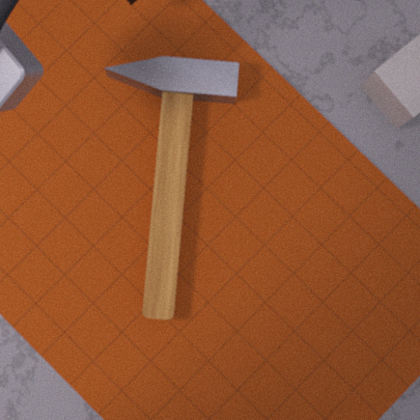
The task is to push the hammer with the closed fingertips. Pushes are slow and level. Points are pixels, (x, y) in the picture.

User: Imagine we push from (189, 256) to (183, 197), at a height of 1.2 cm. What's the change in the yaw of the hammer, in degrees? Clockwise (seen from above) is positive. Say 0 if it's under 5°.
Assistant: 0
